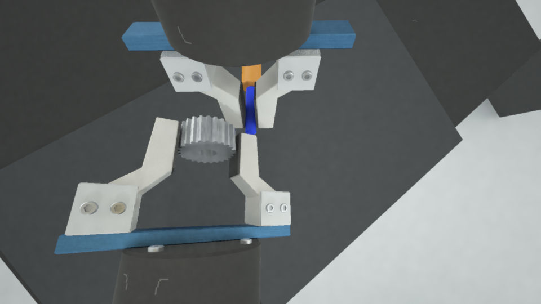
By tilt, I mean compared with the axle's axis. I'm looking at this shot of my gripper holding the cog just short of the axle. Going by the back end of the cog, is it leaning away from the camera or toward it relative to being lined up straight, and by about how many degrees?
Toward the camera, 6°

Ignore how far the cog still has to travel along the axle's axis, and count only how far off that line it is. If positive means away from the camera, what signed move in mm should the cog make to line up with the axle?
+8 mm

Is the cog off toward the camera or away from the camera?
toward the camera

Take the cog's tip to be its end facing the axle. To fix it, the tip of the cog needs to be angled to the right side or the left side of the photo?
It needs to be angled to the right side.

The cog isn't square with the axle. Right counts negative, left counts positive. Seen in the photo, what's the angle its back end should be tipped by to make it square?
3°

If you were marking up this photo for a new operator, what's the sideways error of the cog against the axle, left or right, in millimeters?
Left, 24 mm
